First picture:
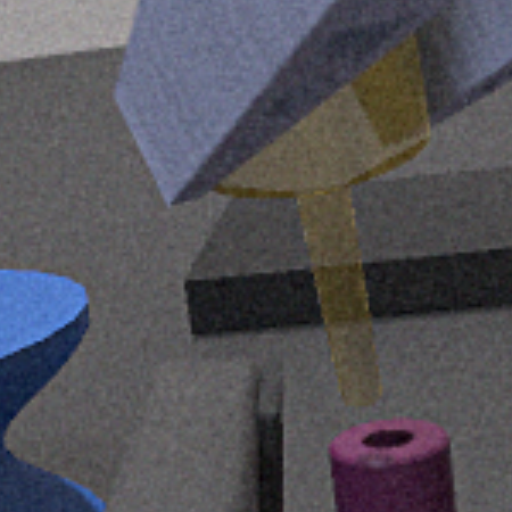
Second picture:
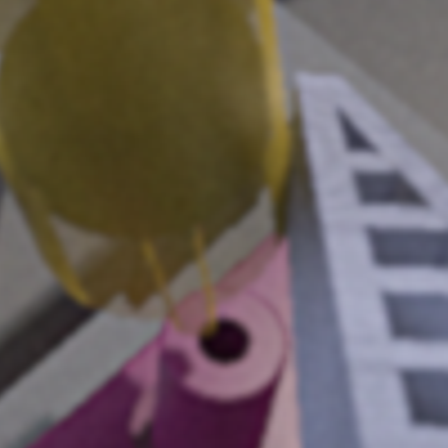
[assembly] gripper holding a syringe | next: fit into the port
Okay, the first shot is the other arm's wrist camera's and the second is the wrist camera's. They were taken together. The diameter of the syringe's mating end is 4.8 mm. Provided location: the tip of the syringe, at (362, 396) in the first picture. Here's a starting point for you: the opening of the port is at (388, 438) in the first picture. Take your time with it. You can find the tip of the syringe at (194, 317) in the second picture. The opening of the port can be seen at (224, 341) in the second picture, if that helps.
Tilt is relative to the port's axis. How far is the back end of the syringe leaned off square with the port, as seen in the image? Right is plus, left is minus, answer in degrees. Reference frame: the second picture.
-9°
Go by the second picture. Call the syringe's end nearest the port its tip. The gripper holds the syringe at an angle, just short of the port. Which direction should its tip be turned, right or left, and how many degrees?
Left, 9 degrees
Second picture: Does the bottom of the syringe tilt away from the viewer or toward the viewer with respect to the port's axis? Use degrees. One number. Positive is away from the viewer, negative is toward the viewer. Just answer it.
5
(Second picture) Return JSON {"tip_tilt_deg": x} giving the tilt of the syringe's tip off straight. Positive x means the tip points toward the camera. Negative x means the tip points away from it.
{"tip_tilt_deg": -5}
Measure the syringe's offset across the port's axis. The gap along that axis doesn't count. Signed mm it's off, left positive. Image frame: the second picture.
3.0 mm
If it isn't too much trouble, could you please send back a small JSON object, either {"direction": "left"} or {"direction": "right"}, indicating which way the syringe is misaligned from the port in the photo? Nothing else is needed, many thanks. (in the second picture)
{"direction": "left"}
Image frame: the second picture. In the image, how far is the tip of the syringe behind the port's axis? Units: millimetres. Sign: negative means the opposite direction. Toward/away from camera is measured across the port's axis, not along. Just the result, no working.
-0.7
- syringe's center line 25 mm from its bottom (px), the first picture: (313, 147)
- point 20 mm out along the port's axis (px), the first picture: (366, 238)
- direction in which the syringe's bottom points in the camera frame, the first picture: [0.19, 0.88, 0.43]
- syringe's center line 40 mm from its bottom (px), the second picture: (131, 93)
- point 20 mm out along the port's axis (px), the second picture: (242, 236)
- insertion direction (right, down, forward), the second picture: [-0.05, 0.65, 0.76]
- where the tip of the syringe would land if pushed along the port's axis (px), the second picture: (191, 343)
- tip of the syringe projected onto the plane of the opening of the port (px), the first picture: (368, 449)
